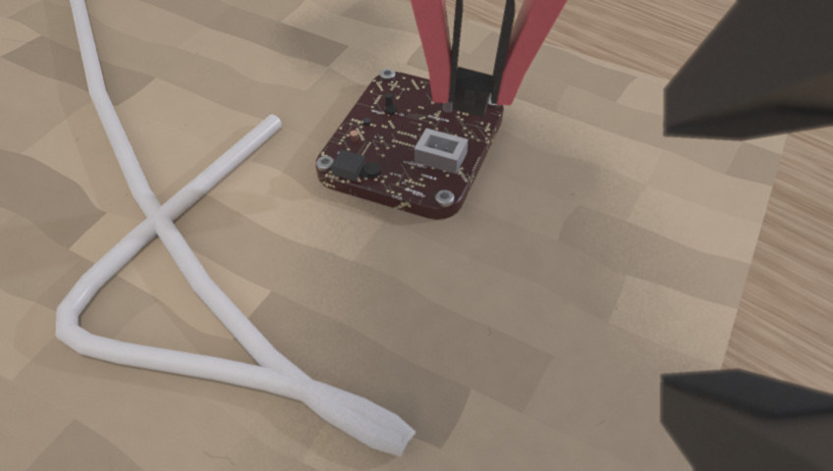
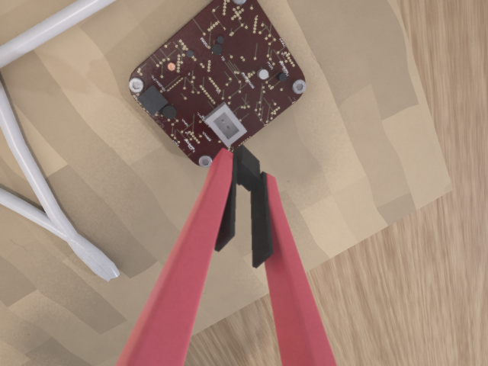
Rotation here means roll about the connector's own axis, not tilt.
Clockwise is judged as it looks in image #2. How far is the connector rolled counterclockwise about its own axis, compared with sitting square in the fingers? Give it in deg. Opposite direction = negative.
-15
